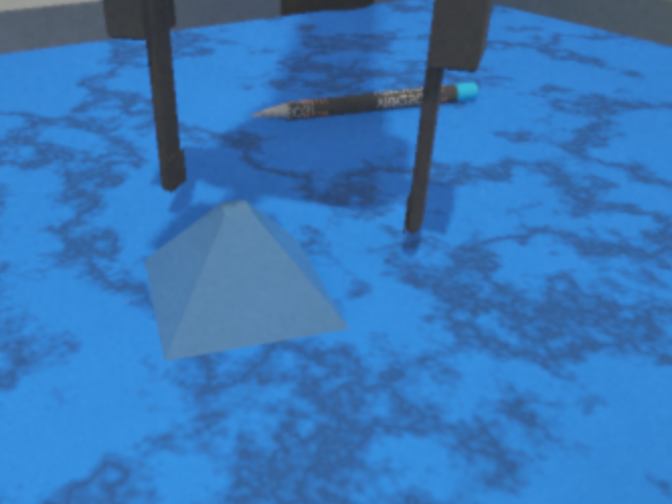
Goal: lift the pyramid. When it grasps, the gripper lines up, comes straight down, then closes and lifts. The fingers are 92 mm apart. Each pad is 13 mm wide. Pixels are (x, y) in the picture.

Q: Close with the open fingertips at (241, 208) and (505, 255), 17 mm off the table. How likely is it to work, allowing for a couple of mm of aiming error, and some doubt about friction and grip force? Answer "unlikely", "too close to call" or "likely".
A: unlikely
